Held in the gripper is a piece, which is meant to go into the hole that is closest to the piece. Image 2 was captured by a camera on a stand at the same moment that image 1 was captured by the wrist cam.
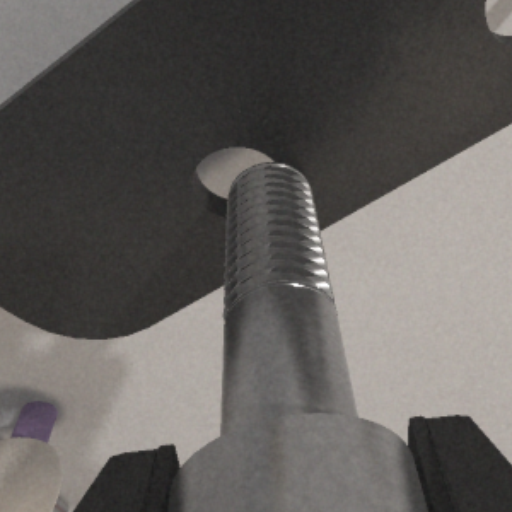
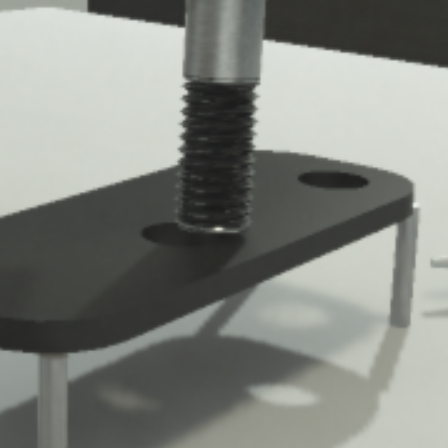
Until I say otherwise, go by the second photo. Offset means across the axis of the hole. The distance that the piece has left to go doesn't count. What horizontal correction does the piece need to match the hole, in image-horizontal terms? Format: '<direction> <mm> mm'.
left 6.0 mm
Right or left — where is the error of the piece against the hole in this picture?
Right
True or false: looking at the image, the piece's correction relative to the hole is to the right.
False
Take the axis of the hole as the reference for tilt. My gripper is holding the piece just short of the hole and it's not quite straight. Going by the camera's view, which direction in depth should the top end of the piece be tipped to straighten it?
Toward the camera
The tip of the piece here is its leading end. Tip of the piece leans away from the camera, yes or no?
No
